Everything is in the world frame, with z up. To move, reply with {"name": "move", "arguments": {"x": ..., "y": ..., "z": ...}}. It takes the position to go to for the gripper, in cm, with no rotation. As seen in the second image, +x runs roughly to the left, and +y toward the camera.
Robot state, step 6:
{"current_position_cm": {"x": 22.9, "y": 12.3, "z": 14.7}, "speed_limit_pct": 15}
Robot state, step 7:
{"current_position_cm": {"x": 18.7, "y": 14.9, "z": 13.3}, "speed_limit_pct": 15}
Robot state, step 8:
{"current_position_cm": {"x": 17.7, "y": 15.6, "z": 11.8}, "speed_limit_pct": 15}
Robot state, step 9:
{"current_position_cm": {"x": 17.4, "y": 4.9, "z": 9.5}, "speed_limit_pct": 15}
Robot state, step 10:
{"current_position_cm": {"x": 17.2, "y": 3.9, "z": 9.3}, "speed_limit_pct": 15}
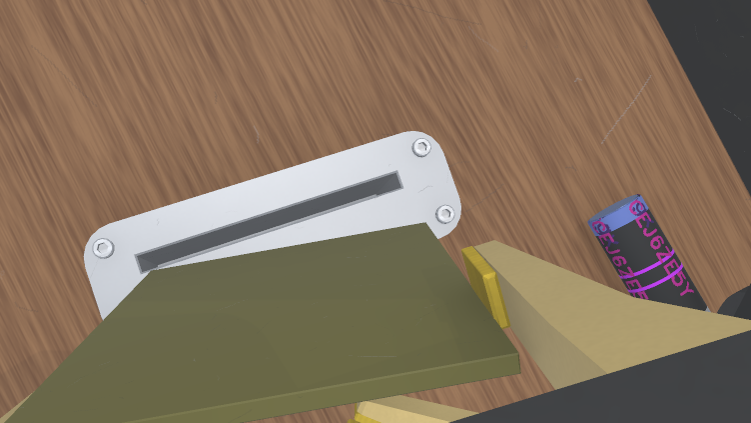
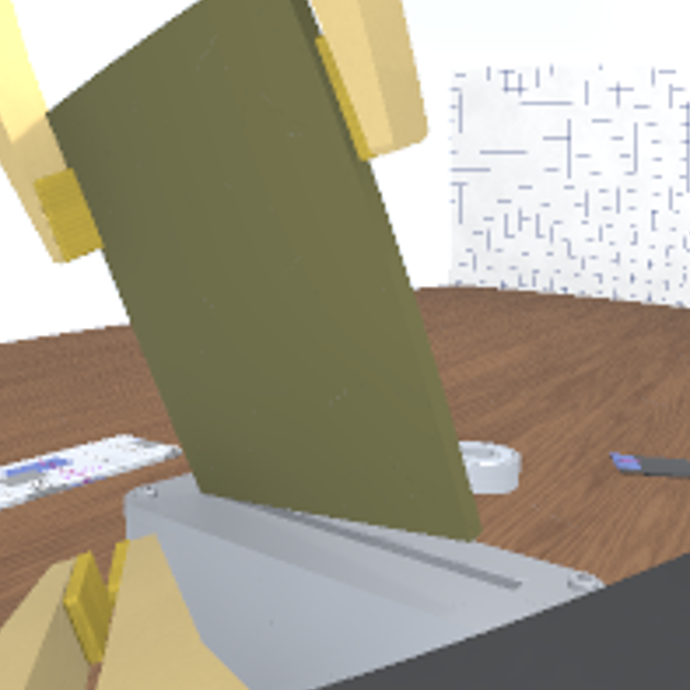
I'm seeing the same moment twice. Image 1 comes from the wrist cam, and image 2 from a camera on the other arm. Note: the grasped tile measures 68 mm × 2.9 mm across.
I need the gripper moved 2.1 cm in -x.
{"name": "move", "arguments": {"x": 15.1, "y": 3.9, "z": 9.3}}
